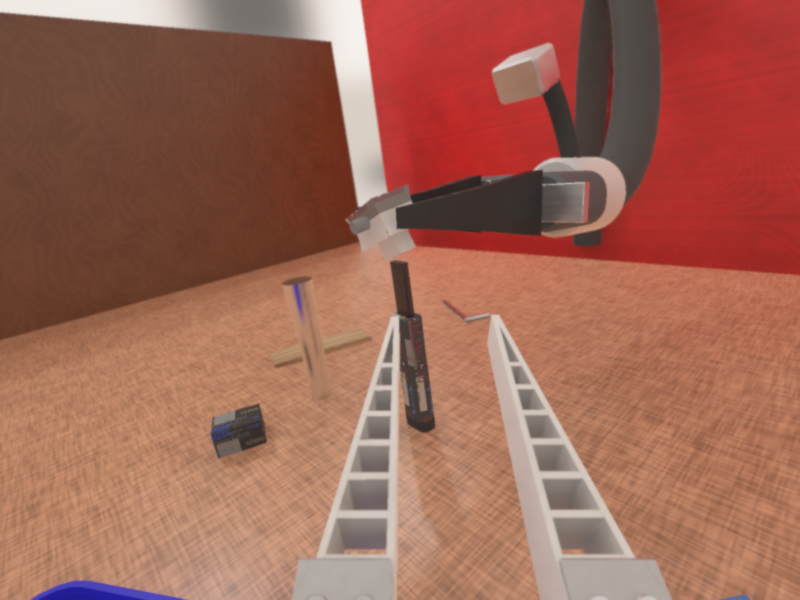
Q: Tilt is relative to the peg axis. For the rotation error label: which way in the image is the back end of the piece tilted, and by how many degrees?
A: Left, 18°

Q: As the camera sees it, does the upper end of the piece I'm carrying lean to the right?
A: No

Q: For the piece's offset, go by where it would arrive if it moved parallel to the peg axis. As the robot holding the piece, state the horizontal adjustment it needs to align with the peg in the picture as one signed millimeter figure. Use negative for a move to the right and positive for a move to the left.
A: +1.8 mm

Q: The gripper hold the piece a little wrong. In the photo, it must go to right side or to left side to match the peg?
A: Left side

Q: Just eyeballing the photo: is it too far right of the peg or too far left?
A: It's too far right.

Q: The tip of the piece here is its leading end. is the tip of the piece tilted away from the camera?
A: no

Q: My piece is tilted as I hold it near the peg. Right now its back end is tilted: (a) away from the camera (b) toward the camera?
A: a

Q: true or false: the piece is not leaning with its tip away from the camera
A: true
